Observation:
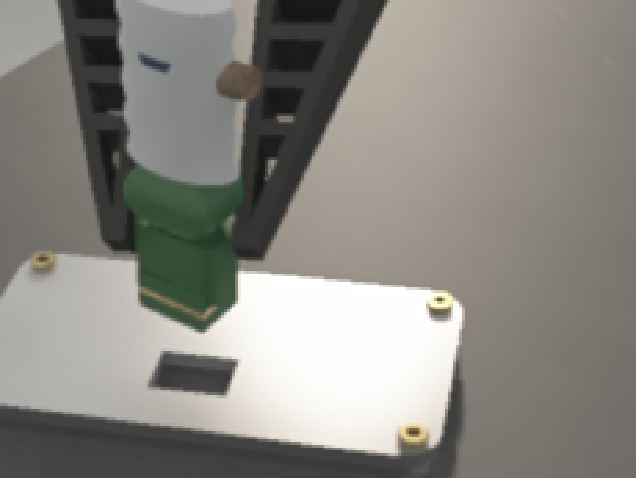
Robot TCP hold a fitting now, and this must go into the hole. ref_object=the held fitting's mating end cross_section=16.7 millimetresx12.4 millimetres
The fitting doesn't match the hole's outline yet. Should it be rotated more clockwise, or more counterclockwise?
It should be rotated more counterclockwise.
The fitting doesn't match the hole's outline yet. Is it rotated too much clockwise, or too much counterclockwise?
It's rotated too much clockwise.
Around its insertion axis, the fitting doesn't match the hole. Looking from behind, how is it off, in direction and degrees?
Clockwise by 23°
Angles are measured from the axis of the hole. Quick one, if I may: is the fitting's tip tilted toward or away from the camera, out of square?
Away
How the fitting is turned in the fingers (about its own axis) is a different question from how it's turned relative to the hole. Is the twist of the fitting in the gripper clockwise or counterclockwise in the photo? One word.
clockwise
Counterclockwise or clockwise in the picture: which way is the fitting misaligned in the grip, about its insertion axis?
clockwise
